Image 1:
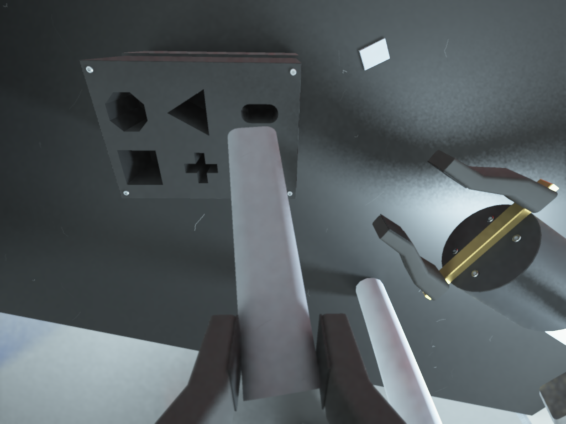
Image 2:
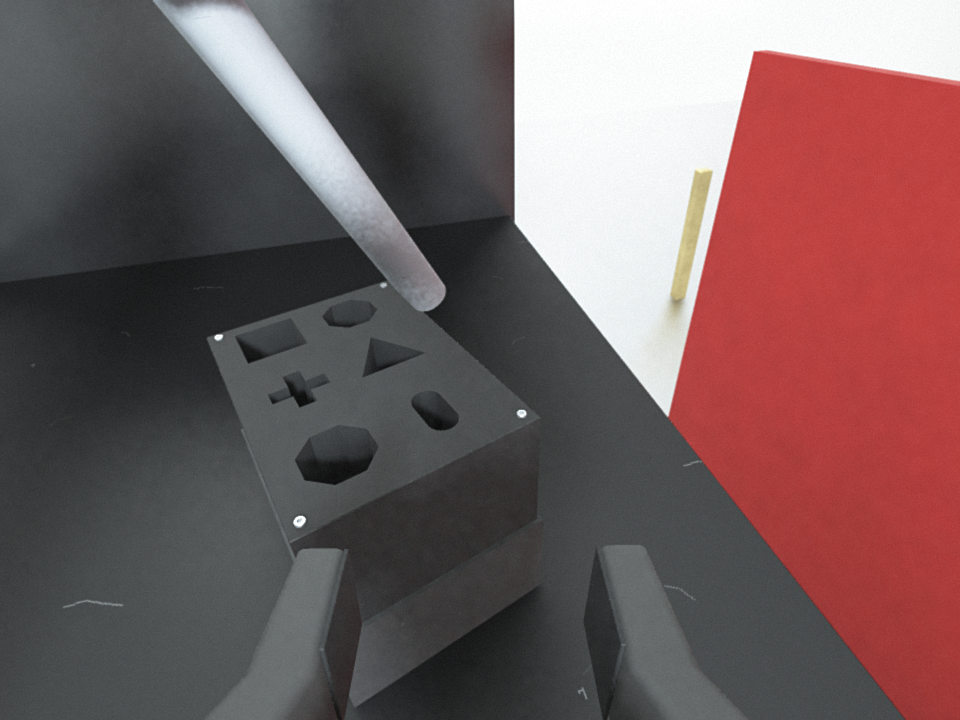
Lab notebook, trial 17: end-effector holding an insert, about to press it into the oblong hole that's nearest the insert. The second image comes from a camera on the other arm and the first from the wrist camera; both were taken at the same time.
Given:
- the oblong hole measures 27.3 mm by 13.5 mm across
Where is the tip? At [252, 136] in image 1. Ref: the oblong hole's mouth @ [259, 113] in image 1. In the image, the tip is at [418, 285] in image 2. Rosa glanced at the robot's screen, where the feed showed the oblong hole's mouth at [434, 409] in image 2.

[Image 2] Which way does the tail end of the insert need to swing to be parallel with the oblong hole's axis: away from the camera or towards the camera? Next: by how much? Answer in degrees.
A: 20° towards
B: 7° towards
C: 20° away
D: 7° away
C
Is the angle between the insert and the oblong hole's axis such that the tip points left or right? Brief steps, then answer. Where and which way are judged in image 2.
Tip at [418, 285]
50 mm back along its center line: [336, 180]
If it were straight, that would be at [399, 136]
The difference has a component of 66.0 px left
At about 3.52 px/mm, that's 66.0 / 3.52 = 18.8 mm
Its tail end leans asin(18.8 / 50) = 22° that way, so its tip points right
So: right
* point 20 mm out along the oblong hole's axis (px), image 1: [258, 120]
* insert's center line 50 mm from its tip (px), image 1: [261, 213]
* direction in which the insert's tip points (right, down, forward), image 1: [-0.14, -0.85, 0.51]
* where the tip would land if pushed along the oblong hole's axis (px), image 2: [433, 408]
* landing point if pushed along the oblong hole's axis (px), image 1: [258, 113]
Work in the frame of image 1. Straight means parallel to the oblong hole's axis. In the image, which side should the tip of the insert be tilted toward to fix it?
Right
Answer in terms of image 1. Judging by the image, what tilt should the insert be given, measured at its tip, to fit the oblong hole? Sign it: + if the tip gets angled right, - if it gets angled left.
7°
